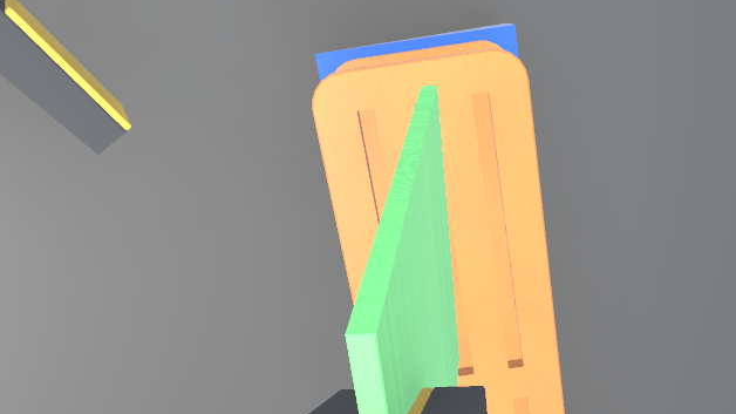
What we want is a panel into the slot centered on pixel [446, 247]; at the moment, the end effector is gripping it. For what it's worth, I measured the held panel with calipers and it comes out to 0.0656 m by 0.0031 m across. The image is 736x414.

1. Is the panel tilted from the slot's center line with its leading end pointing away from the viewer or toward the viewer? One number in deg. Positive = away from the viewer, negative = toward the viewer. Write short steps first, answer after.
Leading end at (442, 235)
50 mm back along its center line: (421, 379)
If it were straight, that would be at (449, 328)
The difference has a component of 50.6 px away from the viewer
At about 5.73 px/mm, that's 50.6 / 5.73 = 8.8 mm
Its tail end leans asin(8.8 / 50) = 10° that way, so its leading end points toward the viewer
Final answer: -10

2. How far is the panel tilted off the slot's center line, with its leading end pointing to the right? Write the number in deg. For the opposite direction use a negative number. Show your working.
Leading end at (442, 235)
50 mm back along its center line: (421, 379)
If it were straight, that would be at (449, 328)
The difference has a component of 33.0 px to the left
At about 6.34 px/mm, that's 33.0 / 6.34 = 5.2 mm
Its tail end leans asin(5.2 / 50) = 6° that way, so its leading end points to the right
Final answer: 6

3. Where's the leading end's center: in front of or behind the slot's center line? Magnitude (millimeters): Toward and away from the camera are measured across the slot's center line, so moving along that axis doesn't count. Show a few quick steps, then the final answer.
Leading end at (442, 235), slot at (446, 247)
Gap along the axis ≈ 7.9 mm
Pushed straight in, it lands at (441, 225)
Its miss has a component of 22.6 px toward the viewer
Scale that way ≈ 4.21 px/mm
Offset = 22.6 / 4.21 = 5.4 mm
Final answer: in front, 5.4 mm

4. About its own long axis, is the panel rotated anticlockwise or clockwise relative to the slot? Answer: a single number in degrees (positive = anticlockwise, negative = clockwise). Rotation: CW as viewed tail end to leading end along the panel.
-4
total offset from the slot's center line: 5.4 mm
